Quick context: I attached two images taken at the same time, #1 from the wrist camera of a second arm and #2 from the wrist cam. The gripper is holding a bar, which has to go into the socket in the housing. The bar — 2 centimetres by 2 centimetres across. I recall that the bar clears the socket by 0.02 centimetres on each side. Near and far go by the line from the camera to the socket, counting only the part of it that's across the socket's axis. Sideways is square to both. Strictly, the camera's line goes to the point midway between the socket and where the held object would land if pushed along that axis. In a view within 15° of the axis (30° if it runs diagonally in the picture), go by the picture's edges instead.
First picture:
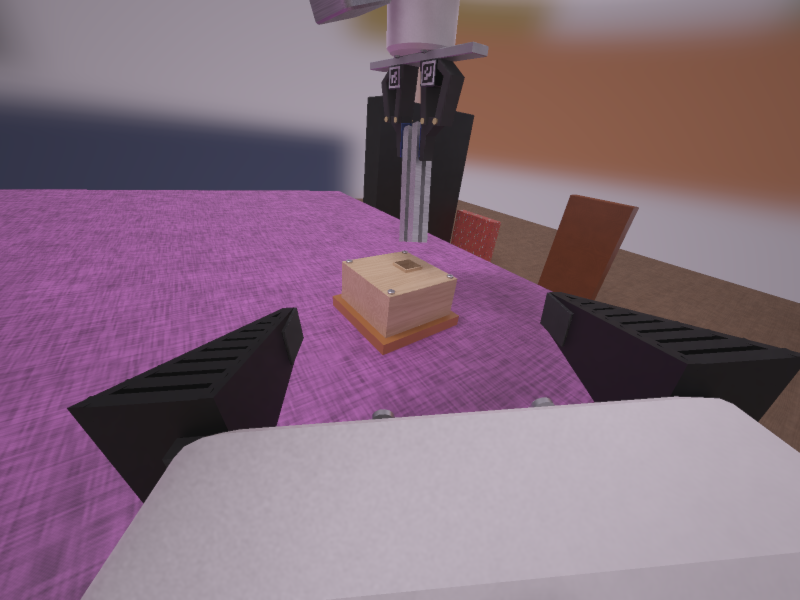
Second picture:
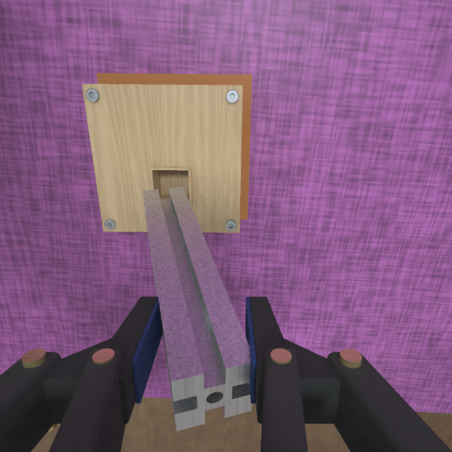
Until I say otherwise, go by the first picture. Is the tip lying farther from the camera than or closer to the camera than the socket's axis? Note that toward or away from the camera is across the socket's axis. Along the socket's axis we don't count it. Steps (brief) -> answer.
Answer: The first picture: tip at [413, 242], socket at [407, 264]
The second picture: tip at [164, 206], socket at [171, 187]
Let g be the gap along the axis, d the offset away from the first picture's camera, and s the offset to the right in the first picture
s ≈ 2.5 mm
In the first picture it looks 22.7 mm out along the axis: 0.93 g + 0.37 d = 22.7
In the second picture it looks 2.3 mm across the axis (right is positive): 0.99 d - 0.15 s = 2.3
Solving: g = 23.3 mm, d = 2.7 mm
Answer: farther
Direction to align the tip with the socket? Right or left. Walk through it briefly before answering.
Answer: Tip at [413, 242], socket at [407, 264]
Gap along the axis ≈ 23.4 mm
Pushed straight in, it lands at [410, 263]
Its miss has a component of 2.4 px right
Scale that way ≈ 0.96 px/mm
Offset = 2.4 / 0.96 = 2.5 mm
Answer: left
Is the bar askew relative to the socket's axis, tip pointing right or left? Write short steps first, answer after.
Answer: Tip at [413, 242]
50 mm back along its center line: [415, 190]
If it were straight, that would be at [419, 190]
The difference has a component of 4.3 px left
At about 1.05 px/mm, that's 4.3 / 1.05 = 4.1 mm
Its rear end leans asin(4.1 / 50) = 5° that way, so its tip points right
Answer: right
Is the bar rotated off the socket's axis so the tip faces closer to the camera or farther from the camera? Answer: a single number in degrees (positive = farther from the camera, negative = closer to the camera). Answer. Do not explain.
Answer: -18
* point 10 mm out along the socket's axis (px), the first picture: [408, 255]
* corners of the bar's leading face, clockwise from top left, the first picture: [399, 241], [412, 242], [427, 242], [413, 242]
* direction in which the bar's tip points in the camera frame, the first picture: [-0.04, 0.98, 0.17]
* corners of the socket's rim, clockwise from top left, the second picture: [152, 170], [188, 170], [189, 204], [154, 204]
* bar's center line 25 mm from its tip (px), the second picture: [171, 231]
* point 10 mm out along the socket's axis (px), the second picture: [168, 192]
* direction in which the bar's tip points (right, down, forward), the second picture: [-0.28, -0.49, 0.83]
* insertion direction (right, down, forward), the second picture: [0.00, -0.37, 0.93]
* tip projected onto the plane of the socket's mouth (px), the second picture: [172, 193]
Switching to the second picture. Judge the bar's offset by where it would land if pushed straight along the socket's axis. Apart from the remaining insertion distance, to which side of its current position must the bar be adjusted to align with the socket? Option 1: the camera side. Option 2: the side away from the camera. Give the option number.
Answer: 1
